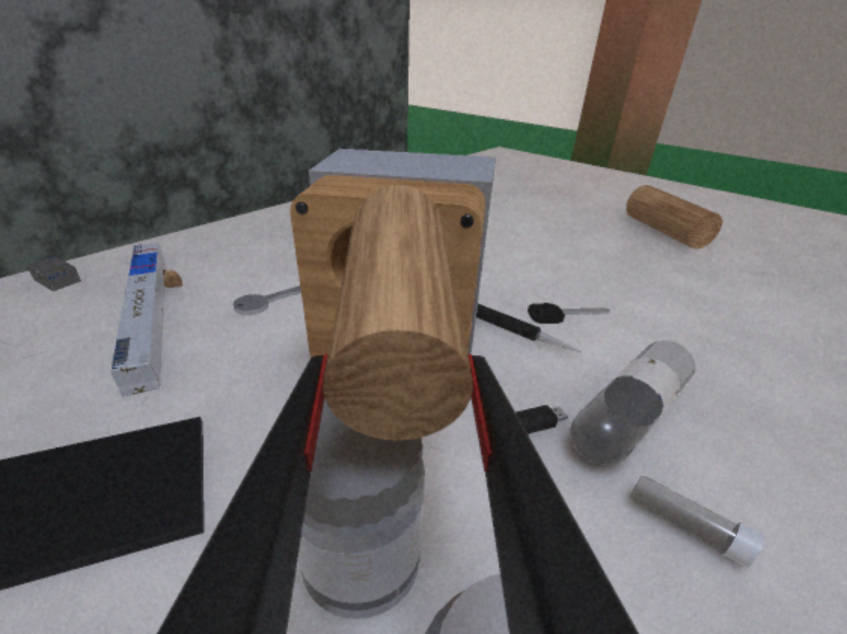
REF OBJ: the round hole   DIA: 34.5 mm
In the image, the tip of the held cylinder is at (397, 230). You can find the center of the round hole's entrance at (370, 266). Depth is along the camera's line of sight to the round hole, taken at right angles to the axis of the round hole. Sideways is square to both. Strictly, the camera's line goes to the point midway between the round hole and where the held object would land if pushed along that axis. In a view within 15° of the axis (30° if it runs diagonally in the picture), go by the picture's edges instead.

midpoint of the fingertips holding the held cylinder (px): (397, 362)
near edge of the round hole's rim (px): (390, 232)
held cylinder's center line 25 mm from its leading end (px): (397, 264)
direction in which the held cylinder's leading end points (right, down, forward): [0.00, -0.63, 0.78]
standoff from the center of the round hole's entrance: 14.2 mm
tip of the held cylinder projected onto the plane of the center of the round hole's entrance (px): (405, 216)
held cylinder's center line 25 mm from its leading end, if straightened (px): (380, 260)
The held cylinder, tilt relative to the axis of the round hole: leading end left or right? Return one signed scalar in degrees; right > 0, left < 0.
-11.7
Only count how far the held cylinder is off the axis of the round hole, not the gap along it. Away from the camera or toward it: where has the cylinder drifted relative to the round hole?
Toward it
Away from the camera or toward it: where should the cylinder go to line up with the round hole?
Away from it
